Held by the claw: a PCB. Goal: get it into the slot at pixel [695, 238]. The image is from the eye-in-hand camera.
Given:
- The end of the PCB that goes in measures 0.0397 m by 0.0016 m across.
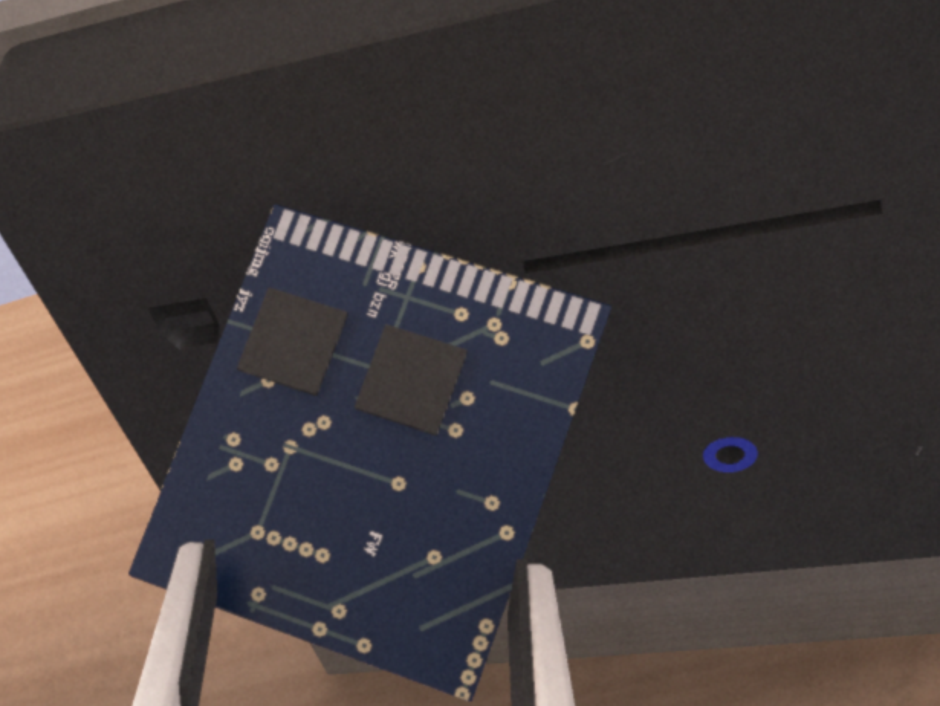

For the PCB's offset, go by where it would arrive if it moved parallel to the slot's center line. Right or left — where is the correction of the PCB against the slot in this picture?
Right
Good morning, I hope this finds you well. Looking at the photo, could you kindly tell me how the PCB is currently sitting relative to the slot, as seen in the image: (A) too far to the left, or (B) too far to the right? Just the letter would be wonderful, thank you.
A
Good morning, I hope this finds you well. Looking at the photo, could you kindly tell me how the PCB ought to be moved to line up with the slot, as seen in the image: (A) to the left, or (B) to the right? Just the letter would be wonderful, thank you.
B
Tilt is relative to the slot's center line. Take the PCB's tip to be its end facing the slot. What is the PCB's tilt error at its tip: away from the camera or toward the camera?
The tip is off by 28° toward the camera.
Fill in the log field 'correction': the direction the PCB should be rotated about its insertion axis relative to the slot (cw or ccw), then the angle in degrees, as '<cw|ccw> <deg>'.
ccw 19
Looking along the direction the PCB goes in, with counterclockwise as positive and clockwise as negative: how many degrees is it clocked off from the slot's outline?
-19°
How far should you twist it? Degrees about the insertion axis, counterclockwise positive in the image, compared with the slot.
+19
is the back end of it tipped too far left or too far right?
left
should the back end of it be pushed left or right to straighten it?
right
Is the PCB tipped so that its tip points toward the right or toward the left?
Its tip points toward the right.
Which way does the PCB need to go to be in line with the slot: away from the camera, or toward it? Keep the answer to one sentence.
It needs to go away from the camera.
